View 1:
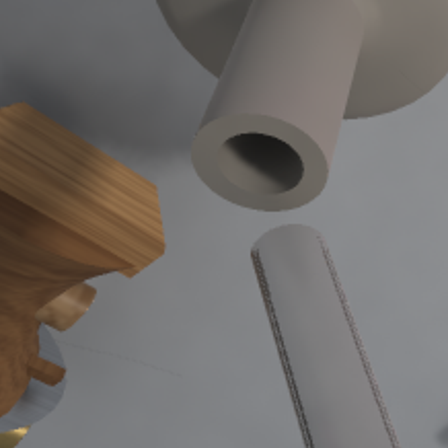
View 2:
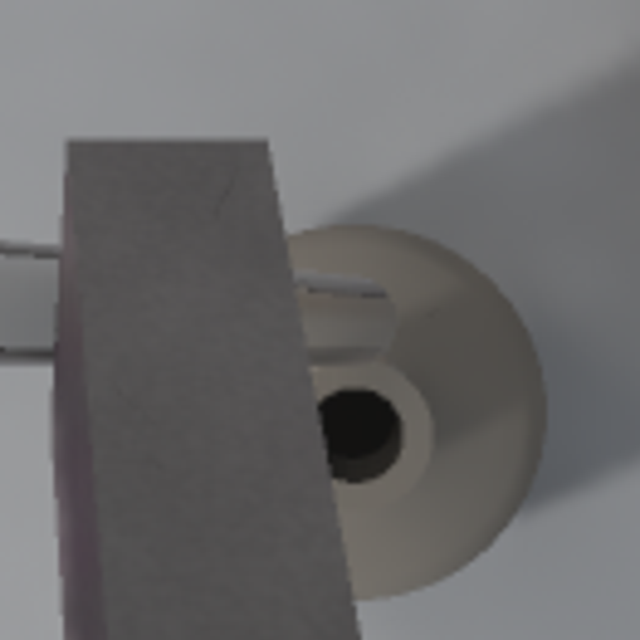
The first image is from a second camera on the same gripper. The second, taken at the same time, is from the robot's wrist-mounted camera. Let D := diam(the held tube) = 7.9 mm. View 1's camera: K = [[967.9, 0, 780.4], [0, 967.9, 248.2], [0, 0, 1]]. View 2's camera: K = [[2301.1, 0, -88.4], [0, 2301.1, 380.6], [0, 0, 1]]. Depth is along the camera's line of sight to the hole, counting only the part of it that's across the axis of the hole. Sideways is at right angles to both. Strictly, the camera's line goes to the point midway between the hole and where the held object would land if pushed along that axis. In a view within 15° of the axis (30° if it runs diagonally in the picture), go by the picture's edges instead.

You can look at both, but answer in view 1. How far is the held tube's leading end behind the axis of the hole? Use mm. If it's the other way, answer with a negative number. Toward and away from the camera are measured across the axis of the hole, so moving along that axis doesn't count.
+8.7
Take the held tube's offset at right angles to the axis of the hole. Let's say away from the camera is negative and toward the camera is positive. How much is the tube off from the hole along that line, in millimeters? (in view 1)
-8.7 mm
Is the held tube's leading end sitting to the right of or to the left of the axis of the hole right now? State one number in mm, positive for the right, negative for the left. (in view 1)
+5.2
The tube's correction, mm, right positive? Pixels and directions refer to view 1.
-5.2 mm
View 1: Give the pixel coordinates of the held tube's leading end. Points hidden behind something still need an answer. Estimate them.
x=289, y=251
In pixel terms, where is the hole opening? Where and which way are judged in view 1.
x=261, y=164
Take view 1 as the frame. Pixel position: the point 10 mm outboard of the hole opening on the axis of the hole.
x=241, y=224
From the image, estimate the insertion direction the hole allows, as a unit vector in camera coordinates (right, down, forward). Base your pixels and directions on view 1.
[-0.18, -0.67, 0.72]
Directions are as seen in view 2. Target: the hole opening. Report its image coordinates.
x=355, y=435
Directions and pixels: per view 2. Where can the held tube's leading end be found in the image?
x=353, y=321
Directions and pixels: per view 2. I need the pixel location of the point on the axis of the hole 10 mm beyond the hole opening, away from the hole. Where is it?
x=356, y=442
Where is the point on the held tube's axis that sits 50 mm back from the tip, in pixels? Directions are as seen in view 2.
x=104, y=308
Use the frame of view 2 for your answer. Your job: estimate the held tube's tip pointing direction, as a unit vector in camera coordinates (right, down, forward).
[0.51, 0.00, 0.86]
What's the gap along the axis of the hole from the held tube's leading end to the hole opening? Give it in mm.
3.3 mm
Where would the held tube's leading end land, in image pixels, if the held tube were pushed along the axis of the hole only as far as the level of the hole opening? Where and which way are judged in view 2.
x=353, y=321
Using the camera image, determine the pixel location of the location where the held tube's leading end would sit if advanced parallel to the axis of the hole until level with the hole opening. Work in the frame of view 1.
x=294, y=232
